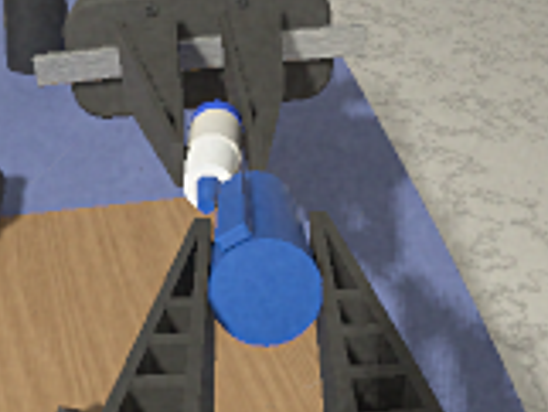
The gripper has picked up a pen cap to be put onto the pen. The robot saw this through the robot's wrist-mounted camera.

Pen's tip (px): (206, 206)
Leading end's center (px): (255, 208)
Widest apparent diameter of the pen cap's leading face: 77 px
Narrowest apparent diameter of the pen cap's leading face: 74 px
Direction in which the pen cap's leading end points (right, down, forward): [0.08, -0.26, 0.96]
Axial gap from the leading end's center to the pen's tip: 2.9 mm
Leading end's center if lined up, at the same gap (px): (205, 212)
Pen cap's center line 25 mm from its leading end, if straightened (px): (255, 267)
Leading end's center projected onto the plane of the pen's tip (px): (255, 202)
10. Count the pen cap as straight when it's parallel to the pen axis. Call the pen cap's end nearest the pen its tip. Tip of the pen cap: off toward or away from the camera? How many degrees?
Away, 14°
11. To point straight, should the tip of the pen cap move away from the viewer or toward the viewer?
toward
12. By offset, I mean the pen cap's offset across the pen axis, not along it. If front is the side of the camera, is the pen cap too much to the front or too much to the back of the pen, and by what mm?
Too much to the front, 1.8 mm.
